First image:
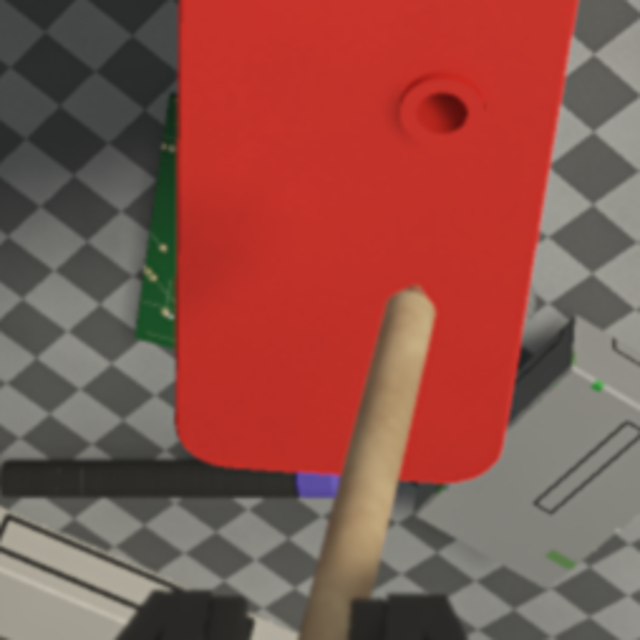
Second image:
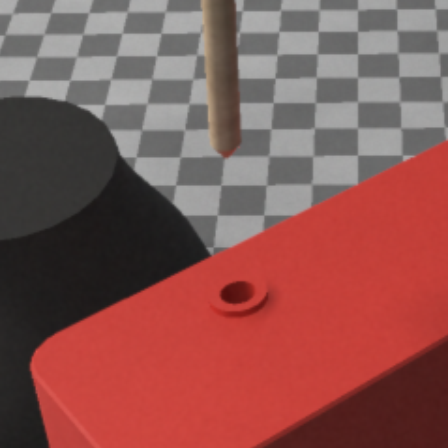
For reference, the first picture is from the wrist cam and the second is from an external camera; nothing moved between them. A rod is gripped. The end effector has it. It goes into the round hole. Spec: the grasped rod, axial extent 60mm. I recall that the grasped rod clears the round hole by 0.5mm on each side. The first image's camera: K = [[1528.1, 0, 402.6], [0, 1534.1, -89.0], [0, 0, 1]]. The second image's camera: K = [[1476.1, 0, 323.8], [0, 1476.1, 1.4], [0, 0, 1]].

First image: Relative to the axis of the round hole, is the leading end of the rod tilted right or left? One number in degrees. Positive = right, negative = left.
9
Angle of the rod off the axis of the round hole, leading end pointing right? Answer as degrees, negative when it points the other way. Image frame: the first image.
9
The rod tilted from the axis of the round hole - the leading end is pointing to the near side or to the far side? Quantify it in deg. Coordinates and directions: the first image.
0 degrees
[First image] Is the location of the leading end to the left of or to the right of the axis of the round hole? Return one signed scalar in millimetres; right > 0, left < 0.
-2
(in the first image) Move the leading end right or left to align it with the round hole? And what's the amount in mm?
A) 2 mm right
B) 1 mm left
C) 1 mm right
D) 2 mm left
A
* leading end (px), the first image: [414, 289]
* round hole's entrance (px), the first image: [442, 113]
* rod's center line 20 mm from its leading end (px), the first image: [368, 478]
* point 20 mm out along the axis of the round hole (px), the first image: [441, 255]
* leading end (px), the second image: [226, 155]
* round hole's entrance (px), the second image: [237, 292]
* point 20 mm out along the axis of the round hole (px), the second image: [219, 175]
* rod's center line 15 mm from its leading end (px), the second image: [221, 65]
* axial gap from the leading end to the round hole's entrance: 24 mm
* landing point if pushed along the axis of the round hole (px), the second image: [248, 298]
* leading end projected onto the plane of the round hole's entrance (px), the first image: [419, 114]
